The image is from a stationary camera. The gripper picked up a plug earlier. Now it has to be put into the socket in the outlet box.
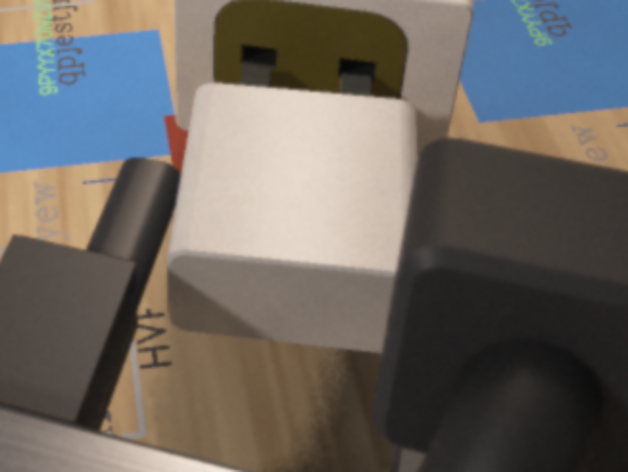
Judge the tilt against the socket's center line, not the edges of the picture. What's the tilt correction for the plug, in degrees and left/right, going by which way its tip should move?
5° right

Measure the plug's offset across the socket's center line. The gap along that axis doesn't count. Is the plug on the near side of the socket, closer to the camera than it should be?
No
